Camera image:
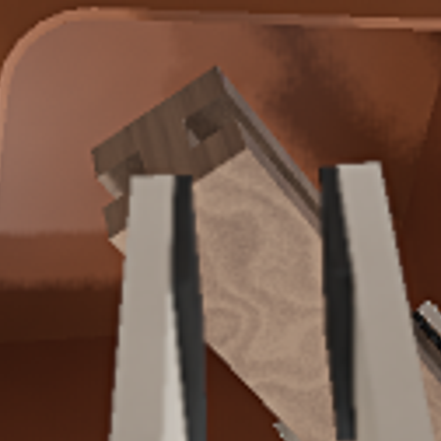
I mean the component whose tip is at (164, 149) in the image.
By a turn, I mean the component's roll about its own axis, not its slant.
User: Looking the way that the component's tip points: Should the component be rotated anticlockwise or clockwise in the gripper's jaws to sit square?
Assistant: clockwise

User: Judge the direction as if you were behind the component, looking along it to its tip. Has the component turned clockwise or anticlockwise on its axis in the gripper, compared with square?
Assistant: anticlockwise

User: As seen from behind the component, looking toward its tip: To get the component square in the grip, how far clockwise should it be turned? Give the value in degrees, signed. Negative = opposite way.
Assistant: 11

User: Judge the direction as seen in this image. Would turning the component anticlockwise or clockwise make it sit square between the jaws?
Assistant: anticlockwise
